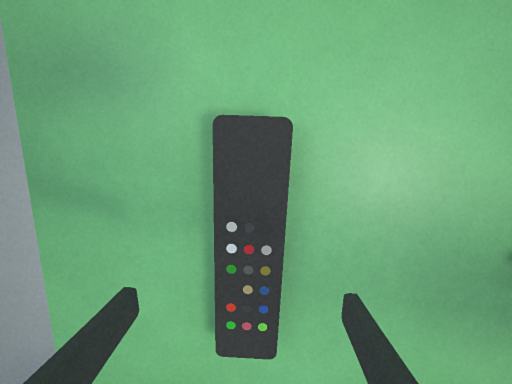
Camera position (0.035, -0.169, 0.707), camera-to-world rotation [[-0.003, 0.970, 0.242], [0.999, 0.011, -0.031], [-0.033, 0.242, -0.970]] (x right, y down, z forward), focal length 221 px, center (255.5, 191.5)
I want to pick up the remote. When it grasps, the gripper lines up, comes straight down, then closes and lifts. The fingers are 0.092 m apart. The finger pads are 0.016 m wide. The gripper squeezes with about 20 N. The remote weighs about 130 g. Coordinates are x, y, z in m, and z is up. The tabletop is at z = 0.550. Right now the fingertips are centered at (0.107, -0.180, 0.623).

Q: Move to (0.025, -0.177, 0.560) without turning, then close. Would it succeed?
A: Yes
